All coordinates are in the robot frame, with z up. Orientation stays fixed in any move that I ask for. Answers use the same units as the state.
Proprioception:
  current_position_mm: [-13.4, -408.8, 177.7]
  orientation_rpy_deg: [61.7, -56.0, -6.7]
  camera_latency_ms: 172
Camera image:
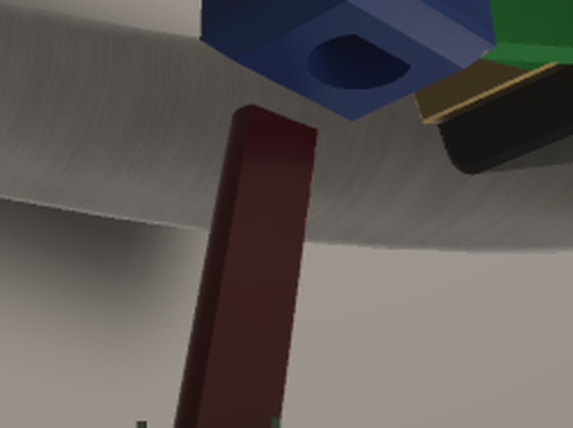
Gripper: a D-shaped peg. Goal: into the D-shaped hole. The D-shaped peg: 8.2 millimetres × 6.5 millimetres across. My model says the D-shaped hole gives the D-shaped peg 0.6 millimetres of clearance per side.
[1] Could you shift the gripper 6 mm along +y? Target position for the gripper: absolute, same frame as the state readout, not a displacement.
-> [-13.4, -402.8, 177.7]
